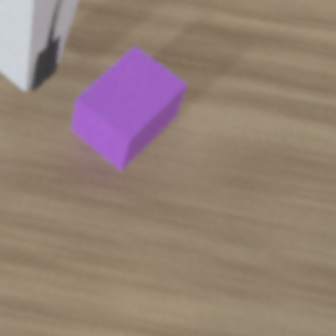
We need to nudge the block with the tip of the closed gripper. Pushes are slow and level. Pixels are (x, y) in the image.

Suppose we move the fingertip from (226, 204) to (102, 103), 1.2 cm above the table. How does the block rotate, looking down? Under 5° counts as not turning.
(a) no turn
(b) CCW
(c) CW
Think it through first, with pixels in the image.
In the image, it goes mostly left.
The center of mass is at (128, 107). Projected to the push's height, it's at (129, 102).
The push's line passes below the center of mass.
Pushing left, below the center of mass, turns it clockwise.
Answer: c
